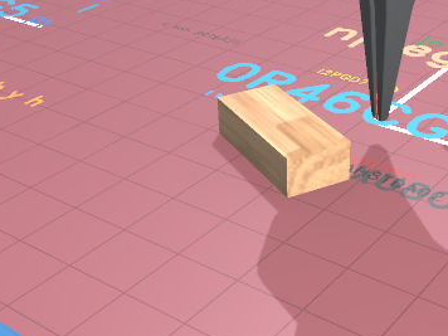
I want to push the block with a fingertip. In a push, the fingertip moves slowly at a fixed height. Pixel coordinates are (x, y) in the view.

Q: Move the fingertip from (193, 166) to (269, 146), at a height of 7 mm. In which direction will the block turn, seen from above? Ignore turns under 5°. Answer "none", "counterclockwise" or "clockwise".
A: none
